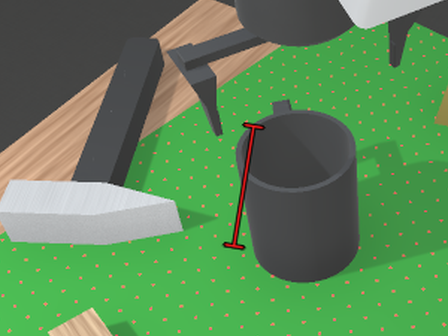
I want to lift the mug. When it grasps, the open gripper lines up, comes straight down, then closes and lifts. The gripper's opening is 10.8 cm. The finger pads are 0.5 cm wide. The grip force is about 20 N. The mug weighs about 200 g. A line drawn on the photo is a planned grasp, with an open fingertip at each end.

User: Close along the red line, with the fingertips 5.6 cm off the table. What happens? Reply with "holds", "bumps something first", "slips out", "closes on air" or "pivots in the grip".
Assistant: slips out
